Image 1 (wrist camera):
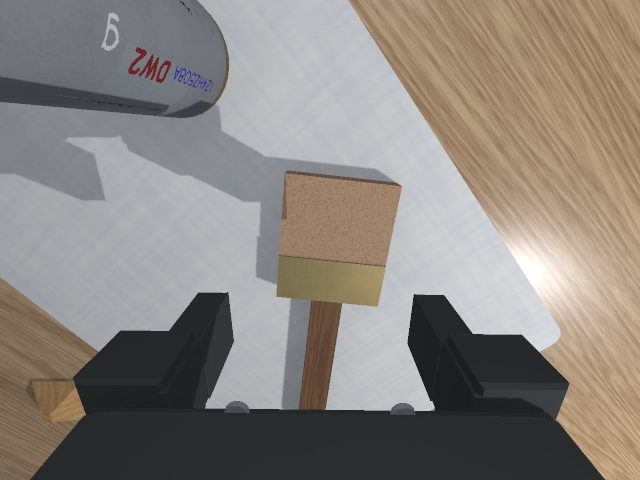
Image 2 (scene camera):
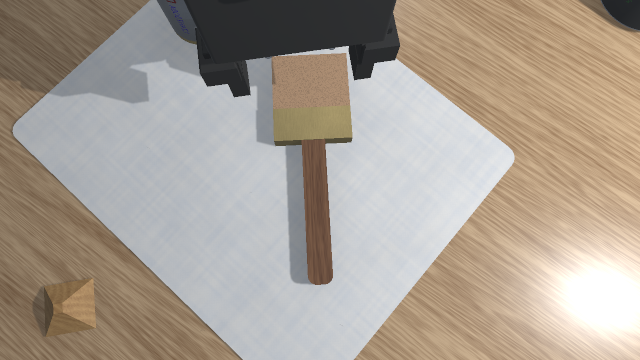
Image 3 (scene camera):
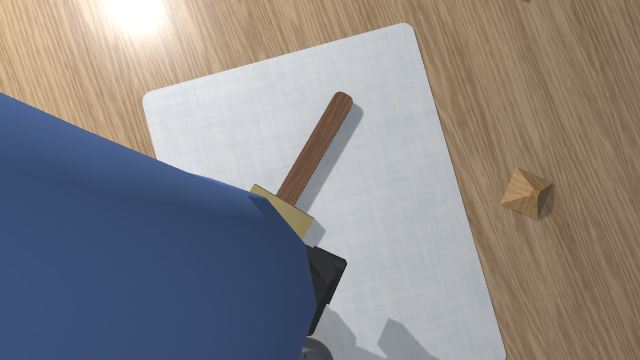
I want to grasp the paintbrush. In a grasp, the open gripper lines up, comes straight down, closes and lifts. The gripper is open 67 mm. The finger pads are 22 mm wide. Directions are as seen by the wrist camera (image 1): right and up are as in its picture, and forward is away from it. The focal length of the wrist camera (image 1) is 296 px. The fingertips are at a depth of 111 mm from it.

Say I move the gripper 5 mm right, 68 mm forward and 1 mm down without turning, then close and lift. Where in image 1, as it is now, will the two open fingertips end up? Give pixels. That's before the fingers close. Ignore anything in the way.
(273, 289) and (384, 290)

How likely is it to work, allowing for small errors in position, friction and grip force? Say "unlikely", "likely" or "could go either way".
likely
